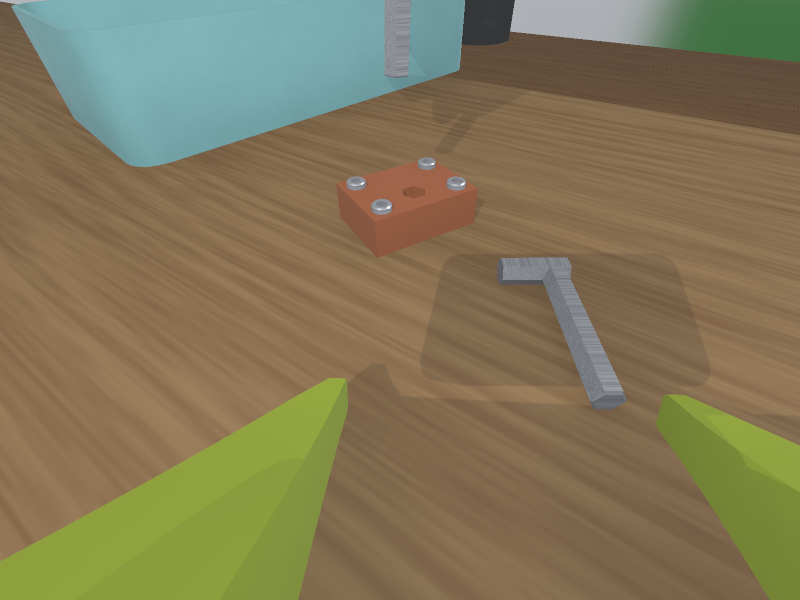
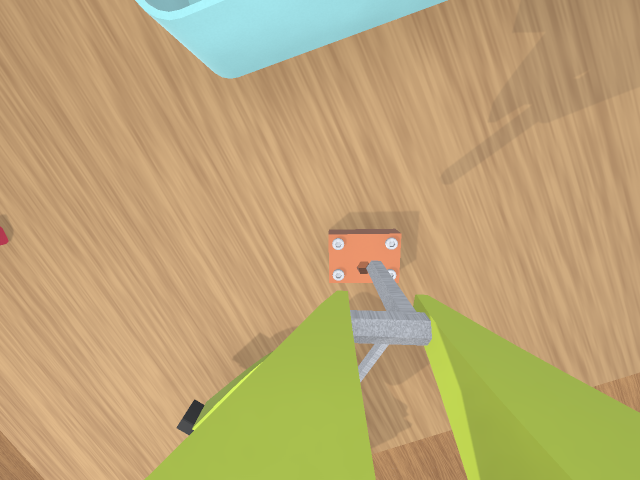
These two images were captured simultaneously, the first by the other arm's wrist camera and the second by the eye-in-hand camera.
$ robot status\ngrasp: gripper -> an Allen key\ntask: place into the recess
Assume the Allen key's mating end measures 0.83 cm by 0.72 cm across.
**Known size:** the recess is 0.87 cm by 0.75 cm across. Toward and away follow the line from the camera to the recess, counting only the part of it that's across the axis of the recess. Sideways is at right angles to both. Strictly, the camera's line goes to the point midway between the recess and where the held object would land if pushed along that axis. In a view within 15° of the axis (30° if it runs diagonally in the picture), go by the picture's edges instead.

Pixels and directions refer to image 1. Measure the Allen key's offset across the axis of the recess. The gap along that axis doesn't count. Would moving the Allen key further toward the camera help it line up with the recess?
Yes

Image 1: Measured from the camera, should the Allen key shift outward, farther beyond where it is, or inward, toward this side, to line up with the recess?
Inward

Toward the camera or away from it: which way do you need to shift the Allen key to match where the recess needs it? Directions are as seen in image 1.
Toward

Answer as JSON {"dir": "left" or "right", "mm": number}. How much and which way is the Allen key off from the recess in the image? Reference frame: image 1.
{"dir": "left", "mm": 5.6}

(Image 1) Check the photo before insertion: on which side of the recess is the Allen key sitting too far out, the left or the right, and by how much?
The left, 5.6 mm

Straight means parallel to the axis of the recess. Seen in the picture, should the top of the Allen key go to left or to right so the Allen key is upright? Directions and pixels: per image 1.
left

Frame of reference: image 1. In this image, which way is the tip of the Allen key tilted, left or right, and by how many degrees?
Left, 2.0 degrees

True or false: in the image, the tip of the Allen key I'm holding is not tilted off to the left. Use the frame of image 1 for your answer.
False
